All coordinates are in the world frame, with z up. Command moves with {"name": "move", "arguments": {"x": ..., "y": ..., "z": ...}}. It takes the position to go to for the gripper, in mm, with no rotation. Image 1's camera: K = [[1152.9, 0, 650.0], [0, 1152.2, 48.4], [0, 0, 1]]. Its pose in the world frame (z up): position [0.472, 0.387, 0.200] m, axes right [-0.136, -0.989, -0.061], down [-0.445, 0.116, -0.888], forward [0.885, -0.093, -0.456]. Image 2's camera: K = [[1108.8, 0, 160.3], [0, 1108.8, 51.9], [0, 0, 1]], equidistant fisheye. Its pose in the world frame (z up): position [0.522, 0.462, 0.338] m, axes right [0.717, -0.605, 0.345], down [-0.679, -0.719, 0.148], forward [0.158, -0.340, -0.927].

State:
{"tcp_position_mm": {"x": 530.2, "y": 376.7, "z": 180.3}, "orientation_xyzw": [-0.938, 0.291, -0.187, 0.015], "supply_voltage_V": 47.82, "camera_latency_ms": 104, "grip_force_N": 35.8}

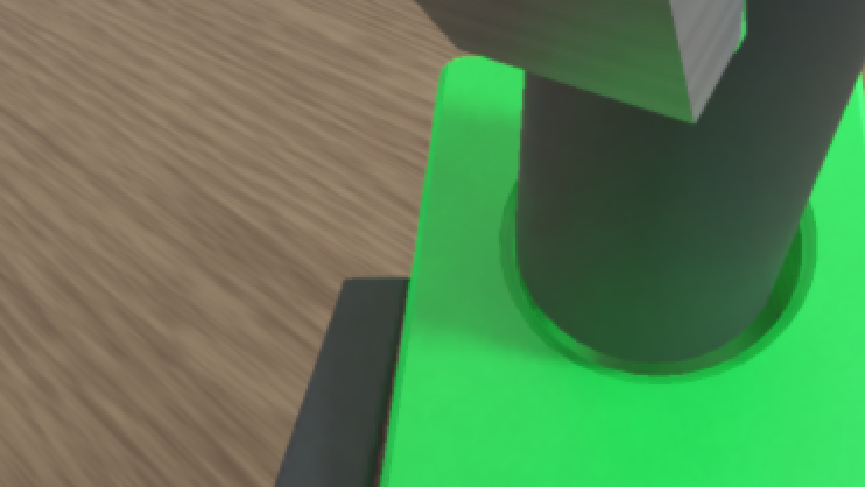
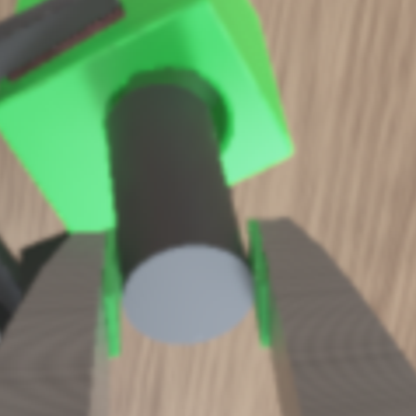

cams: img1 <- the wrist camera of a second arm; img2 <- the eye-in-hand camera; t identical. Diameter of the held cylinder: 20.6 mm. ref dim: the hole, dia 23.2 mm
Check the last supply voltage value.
47.82 V
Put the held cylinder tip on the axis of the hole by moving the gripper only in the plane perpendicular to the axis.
{"name": "move", "arguments": {"x": 531.6, "y": 375.6, "z": 180.9}}
